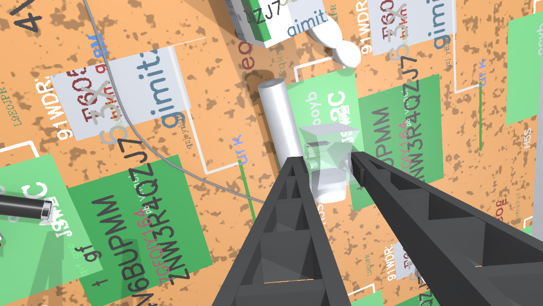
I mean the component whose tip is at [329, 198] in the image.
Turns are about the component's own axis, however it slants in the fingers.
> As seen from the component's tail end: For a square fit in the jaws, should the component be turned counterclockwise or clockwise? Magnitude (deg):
16.9 deg clockwise
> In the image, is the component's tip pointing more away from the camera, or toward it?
away
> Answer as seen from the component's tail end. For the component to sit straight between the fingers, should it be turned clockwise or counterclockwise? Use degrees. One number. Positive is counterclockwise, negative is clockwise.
-16.9
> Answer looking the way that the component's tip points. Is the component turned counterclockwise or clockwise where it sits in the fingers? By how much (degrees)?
16.9 deg counterclockwise
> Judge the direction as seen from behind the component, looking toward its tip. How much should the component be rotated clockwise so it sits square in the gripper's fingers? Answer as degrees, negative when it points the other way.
16.9
